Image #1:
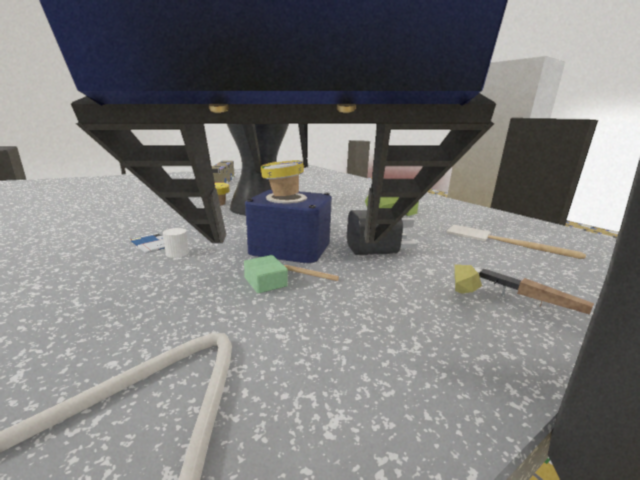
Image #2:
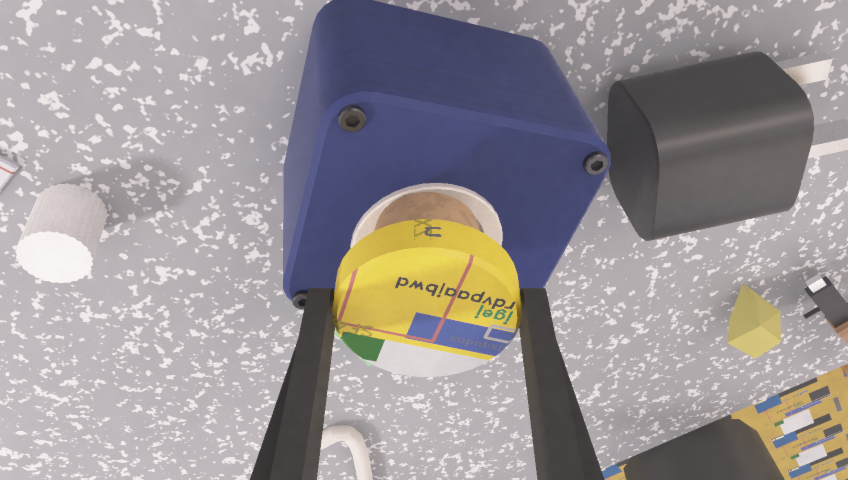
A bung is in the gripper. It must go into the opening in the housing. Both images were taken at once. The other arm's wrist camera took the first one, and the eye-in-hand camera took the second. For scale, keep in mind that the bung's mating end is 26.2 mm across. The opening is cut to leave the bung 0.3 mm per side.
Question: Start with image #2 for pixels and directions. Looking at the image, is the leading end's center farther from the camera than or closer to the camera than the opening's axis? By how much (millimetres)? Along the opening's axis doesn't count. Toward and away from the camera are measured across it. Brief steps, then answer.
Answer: Image #2: leading end at [427, 232], opening at [428, 249]
Image #1: leading end at [286, 193], opening at [286, 196]
Let g be the gap along the axis, d the offset away from image #2's camera, and s the offset to the right in image #2
s ≈ 0.6 mm
In image #2 it looks -3.5 mm out along the axis: 0.68 g + 0.73 d = -3.5
In image #1 it looks 3.3 mm out along the axis: 0.97 g - 0.22 d + 0.02 s = 3.3
Solving: g = 1.9 mm, d = -6.6 mm
Answer: Closer, 6.6 mm
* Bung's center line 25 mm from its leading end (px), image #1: [282, 164]
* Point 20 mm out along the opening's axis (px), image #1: [286, 173]
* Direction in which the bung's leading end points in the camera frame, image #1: [0.11, 0.93, 0.36]
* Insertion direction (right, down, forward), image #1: [-0.04, 0.94, 0.35]
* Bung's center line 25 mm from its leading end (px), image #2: [427, 317]
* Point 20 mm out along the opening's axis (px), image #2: [442, 313]
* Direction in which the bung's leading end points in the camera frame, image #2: [0.00, -0.67, 0.74]
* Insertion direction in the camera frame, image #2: [-0.15, -0.66, 0.74]
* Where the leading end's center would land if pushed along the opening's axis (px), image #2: [425, 227]
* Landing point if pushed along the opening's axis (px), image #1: [286, 195]
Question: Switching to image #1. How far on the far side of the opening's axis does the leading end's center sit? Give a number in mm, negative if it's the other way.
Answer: 6.5
